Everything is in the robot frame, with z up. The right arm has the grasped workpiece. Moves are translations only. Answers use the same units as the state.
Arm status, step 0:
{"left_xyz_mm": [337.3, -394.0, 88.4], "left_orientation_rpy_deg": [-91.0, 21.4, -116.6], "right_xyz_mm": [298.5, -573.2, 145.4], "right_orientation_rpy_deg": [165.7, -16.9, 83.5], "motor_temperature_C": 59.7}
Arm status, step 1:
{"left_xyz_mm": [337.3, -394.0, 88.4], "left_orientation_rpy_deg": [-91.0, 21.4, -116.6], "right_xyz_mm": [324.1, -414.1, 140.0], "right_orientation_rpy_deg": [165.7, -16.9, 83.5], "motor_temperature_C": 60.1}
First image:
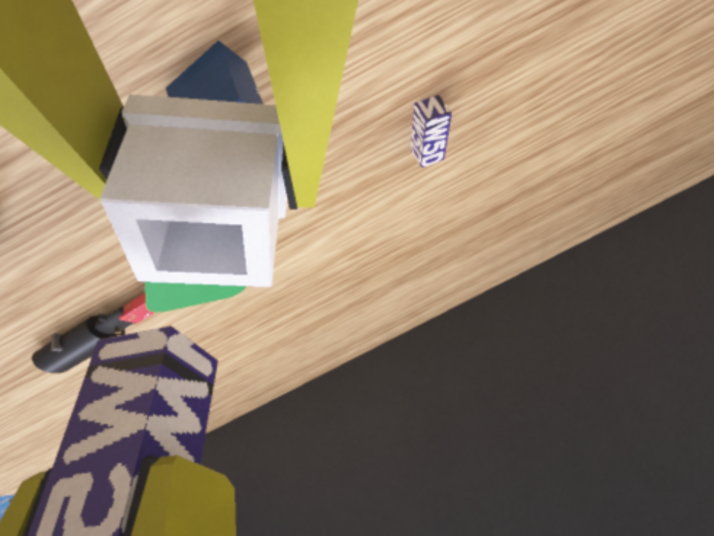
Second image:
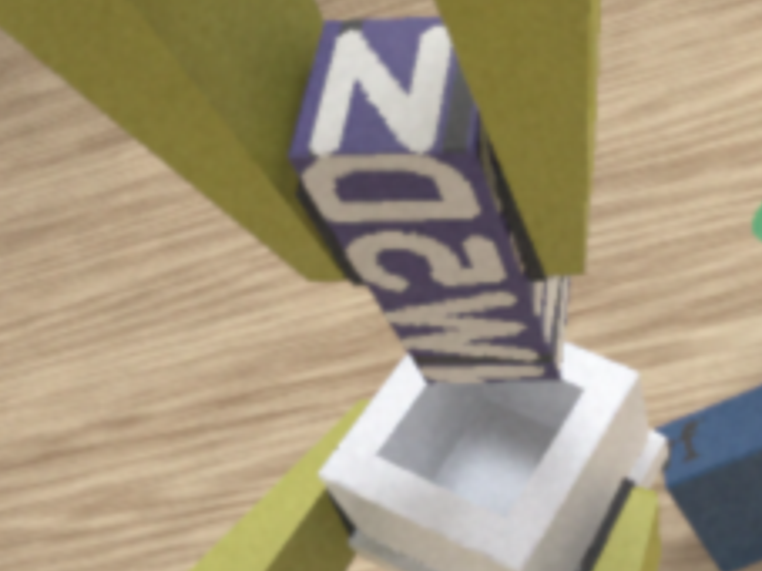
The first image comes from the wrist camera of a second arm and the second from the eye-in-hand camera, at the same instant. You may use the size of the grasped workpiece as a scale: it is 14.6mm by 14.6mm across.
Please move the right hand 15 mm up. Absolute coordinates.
[324.1, -414.1, 155.0]

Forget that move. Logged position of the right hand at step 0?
[298.5, -573.2, 145.4]

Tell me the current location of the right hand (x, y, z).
[324.1, -414.1, 140.0]

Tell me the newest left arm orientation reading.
[-91.0, 21.4, -116.6]
